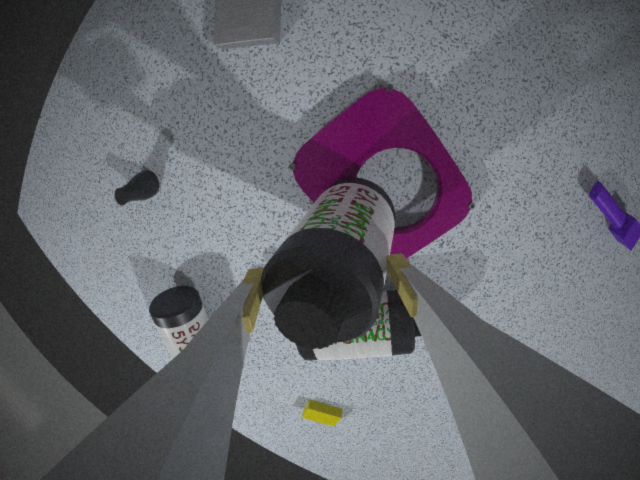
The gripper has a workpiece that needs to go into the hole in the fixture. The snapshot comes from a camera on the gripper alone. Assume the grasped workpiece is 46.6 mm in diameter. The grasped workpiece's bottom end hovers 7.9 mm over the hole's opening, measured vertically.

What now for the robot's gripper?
Swing the workpiece's rear end 10° right and 3° to the near side, pivoting on its leading end. Move the workpiece 26.5 mm right and 7.7 mm to the near side. Then slide it straight in.
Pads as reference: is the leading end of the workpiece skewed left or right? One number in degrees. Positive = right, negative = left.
19
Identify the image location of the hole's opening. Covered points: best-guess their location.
(397, 191)
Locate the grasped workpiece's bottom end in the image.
(356, 214)
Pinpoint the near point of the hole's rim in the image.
(391, 148)
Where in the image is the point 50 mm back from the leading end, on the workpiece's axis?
(335, 260)
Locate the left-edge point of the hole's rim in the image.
(355, 198)
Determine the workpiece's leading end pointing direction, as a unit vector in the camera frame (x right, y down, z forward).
[0.28, -0.51, 0.81]
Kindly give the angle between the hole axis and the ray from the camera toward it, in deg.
17°
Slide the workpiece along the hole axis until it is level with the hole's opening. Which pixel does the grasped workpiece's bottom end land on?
(356, 209)
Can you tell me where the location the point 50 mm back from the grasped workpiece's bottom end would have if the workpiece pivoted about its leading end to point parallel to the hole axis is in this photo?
(353, 252)
